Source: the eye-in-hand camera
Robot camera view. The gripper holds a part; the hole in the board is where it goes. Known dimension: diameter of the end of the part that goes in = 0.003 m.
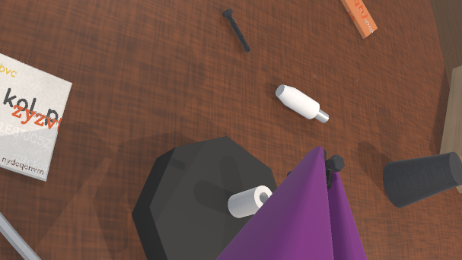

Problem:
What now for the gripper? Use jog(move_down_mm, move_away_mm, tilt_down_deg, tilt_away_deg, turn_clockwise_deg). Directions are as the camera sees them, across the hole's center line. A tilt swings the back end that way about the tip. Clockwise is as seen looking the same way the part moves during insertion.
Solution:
jog(4.8, -4.2, -3, 5, 0)
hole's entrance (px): (264, 198)
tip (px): (289, 175)
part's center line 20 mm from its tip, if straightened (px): (332, 161)
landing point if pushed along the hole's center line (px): (267, 183)
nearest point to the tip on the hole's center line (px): (286, 191)
